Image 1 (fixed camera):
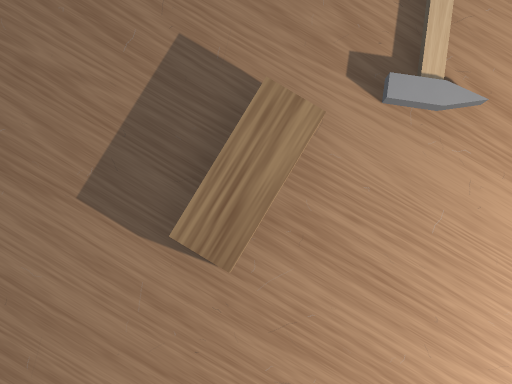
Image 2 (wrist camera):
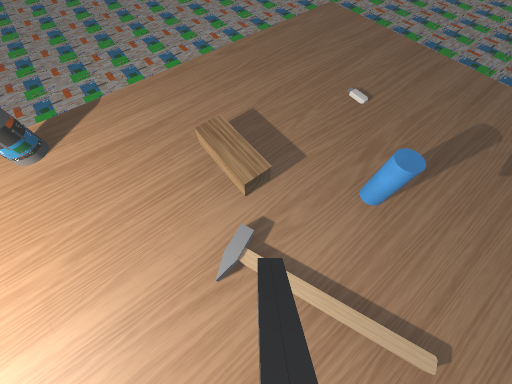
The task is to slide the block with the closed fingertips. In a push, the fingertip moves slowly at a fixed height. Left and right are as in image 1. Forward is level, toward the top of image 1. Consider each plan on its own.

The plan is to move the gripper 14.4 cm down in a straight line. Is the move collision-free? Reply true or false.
true

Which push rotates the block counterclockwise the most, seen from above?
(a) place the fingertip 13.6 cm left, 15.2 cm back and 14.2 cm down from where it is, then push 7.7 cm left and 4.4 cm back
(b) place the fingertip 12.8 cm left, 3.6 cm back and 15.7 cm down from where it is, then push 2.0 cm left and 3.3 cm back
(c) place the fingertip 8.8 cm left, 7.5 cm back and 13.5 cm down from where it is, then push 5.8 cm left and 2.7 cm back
(c)

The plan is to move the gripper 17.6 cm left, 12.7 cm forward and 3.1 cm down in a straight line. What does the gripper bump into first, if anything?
Nothing

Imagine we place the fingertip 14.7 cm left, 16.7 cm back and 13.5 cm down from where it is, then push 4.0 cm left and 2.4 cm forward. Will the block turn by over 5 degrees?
Yes.

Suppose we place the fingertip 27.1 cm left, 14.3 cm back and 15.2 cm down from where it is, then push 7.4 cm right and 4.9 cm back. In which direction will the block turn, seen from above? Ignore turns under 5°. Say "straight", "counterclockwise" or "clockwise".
counterclockwise

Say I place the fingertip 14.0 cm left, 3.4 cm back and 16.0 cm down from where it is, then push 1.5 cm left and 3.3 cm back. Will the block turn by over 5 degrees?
No
